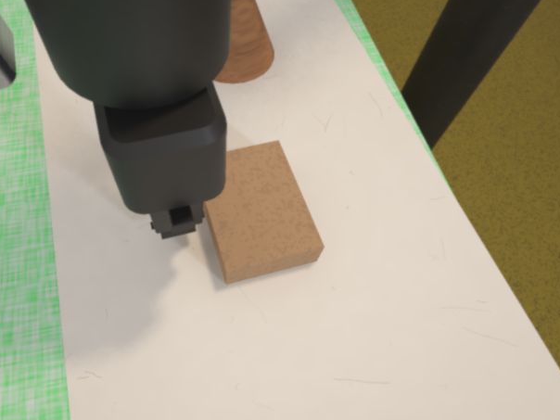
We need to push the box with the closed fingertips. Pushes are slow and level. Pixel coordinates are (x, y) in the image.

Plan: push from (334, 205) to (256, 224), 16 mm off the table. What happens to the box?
It slides, and turns clockwise by about 20° (seen from above).
